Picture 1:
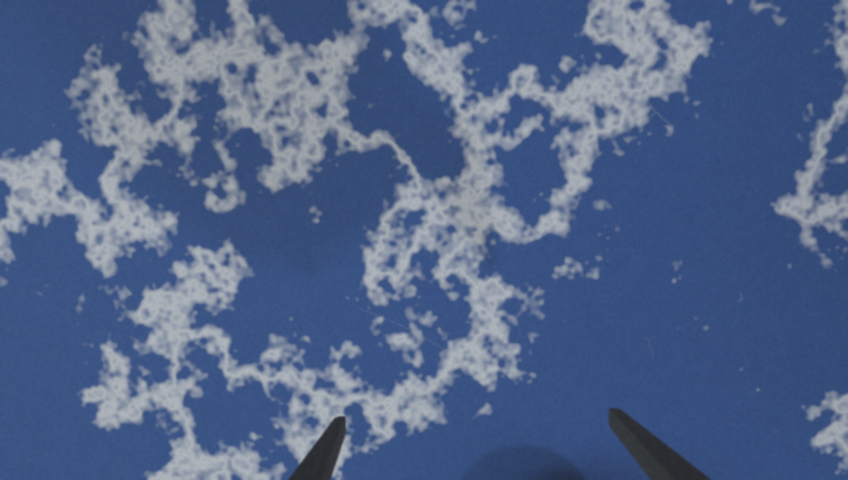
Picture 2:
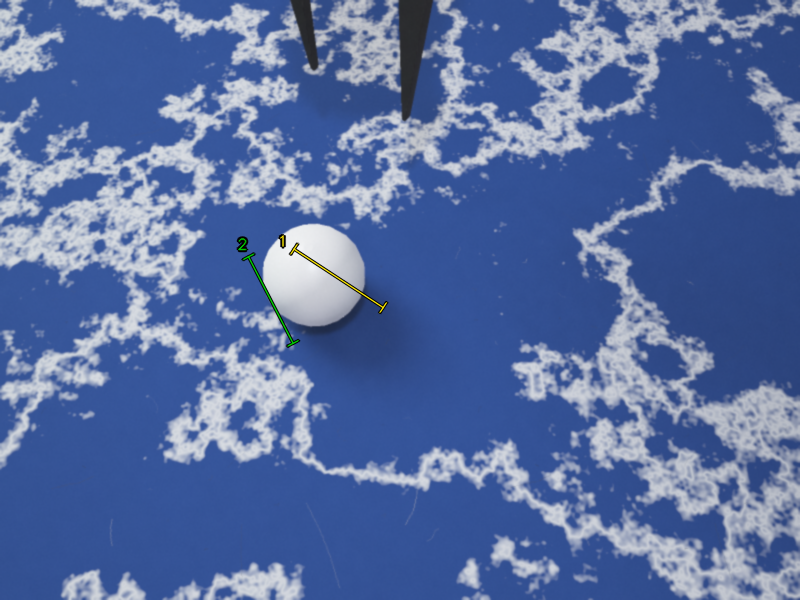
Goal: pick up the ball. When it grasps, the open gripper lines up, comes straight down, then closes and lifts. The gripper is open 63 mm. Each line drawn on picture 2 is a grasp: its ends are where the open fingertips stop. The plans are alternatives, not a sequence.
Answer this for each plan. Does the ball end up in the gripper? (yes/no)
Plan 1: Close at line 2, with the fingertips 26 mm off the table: no
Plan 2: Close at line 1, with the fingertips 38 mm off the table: no
